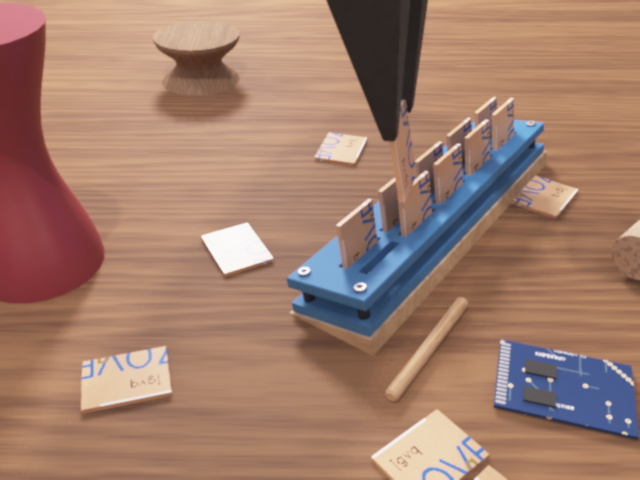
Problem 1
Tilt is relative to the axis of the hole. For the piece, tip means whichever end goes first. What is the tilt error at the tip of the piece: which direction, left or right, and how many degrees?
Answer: Right, 3°

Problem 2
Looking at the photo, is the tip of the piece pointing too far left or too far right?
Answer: It's pointing too far right.

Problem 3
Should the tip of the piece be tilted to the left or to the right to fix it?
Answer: The tip should be tilted to the left.

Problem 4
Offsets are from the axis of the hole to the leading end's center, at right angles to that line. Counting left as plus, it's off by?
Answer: -14 mm

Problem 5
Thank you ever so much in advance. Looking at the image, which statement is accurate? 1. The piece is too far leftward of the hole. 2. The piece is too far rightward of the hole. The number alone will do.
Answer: 2

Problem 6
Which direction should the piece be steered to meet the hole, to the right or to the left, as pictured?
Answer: It should be steered to the left.

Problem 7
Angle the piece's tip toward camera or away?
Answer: away

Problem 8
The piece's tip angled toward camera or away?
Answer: toward

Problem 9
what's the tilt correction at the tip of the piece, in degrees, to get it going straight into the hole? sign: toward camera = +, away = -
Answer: -2°

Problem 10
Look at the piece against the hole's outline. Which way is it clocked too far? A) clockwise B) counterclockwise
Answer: B
